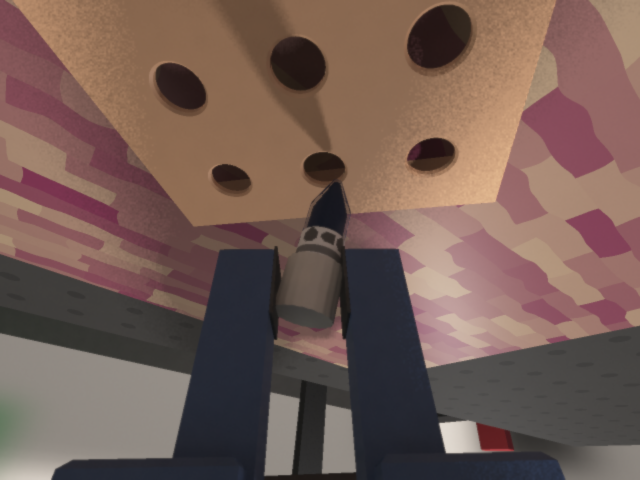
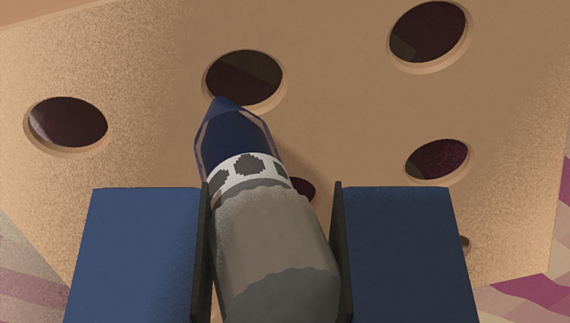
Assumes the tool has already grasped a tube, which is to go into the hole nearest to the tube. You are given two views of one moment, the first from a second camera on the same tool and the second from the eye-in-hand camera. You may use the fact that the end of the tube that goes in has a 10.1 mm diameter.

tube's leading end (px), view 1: x=337, y=182
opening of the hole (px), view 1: x=323, y=170
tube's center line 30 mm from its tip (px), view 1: x=309, y=289
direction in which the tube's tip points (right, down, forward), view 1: [0.23, -0.83, 0.52]
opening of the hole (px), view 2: x=244, y=84
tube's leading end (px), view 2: x=219, y=103
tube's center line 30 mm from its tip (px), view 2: x=271, y=264
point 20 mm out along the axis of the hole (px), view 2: x=256, y=187
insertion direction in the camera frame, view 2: [-0.11, -0.71, 0.70]
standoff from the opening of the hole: 4.0 mm
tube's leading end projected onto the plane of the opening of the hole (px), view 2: x=218, y=85
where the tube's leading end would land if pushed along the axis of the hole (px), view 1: x=338, y=172

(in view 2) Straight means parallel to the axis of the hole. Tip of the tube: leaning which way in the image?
Left

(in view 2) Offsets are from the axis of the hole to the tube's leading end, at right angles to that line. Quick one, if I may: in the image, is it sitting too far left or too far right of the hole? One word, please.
left

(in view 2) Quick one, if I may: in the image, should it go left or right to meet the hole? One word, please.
right

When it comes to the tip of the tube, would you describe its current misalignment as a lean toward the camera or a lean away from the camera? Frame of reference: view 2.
Away
